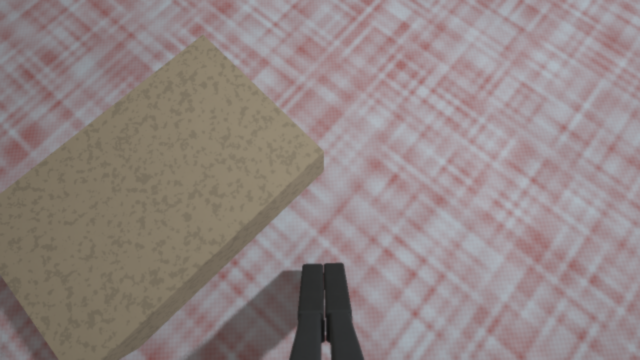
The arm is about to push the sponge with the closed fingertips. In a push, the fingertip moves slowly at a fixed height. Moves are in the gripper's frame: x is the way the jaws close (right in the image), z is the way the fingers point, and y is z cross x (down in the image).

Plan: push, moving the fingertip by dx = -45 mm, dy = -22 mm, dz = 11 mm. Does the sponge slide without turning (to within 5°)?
Yes.

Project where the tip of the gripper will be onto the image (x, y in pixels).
(217, 219)

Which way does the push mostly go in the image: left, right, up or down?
left

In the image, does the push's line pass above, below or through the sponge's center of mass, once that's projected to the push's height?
Through it
